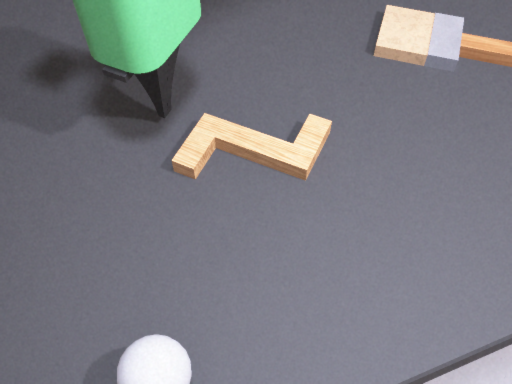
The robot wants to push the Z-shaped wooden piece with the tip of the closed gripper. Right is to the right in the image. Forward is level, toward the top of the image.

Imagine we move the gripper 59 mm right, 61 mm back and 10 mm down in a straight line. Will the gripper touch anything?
Yes.
